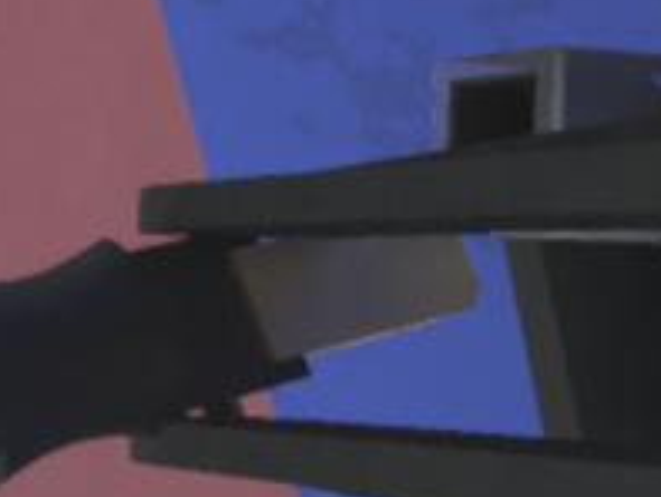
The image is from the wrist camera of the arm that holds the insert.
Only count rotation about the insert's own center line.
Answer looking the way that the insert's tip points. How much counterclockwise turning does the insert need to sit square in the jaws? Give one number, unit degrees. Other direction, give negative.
-18
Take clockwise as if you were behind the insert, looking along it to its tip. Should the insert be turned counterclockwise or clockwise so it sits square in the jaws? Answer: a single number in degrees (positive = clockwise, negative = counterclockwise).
18
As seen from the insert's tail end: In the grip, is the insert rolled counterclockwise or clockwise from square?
counterclockwise
